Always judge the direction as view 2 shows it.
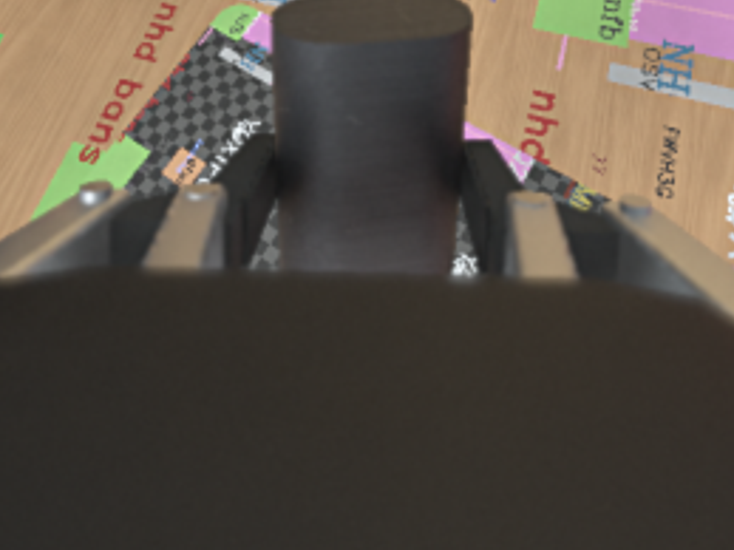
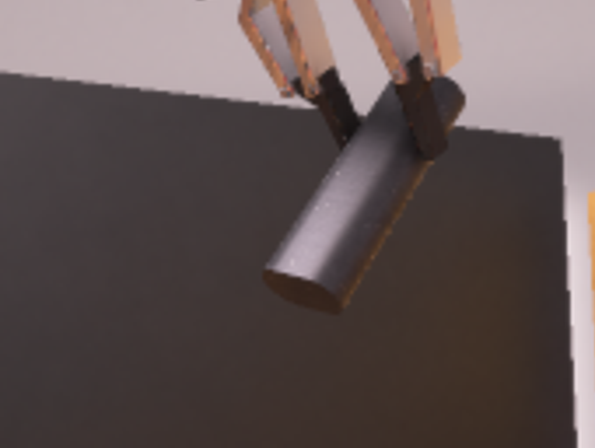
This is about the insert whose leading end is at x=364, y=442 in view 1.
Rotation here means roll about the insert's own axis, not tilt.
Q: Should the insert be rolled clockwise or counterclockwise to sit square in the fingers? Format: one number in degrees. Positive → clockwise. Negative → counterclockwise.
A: -13.9
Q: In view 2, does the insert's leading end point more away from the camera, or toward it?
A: Toward
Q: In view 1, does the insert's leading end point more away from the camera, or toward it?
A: Away
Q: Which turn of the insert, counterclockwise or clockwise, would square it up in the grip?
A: Counterclockwise
